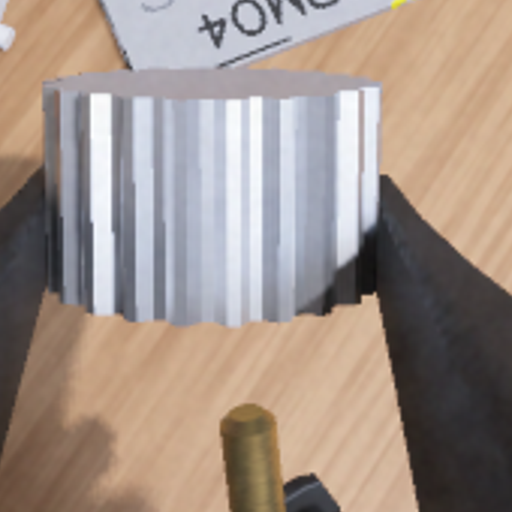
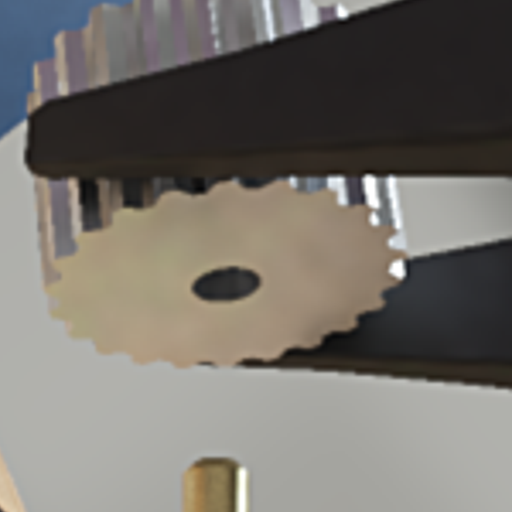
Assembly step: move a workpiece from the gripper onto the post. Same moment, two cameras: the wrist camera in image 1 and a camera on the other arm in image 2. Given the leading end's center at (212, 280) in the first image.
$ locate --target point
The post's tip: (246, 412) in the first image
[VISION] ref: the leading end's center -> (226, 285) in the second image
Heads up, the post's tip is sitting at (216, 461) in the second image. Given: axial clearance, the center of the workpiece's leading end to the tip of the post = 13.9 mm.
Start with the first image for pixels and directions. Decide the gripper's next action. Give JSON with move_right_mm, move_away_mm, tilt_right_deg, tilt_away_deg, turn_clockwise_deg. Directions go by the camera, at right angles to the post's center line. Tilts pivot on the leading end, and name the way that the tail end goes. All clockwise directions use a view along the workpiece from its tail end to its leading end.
{"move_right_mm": 1.6, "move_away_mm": 1.0, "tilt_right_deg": -6, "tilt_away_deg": -9, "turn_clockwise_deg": 0}
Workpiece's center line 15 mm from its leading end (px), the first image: (212, 109)
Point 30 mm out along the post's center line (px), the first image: (210, 98)
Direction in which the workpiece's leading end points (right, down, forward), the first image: [0.00, 0.99, 0.17]
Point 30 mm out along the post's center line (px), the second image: (221, 105)
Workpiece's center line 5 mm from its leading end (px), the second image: (219, 229)
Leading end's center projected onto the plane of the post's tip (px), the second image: (224, 455)
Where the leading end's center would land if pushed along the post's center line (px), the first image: (229, 419)
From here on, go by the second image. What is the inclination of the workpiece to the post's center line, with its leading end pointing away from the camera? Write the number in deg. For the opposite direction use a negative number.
-8.4
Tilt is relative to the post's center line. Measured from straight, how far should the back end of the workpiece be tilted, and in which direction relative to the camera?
8.4°, toward the camera
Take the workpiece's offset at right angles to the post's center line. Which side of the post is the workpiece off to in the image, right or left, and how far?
Right, 0.6 mm
